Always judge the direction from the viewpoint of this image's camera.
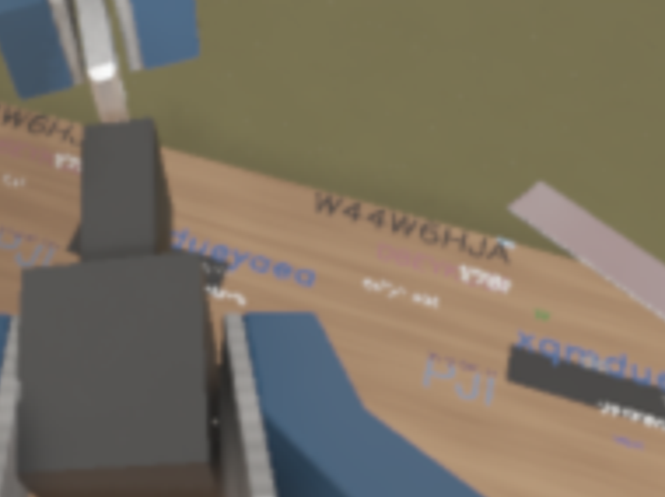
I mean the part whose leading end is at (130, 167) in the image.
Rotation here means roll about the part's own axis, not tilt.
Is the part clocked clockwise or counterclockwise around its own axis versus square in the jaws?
Counterclockwise
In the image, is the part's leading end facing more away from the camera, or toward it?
Away
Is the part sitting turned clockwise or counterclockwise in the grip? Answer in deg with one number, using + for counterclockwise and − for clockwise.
10
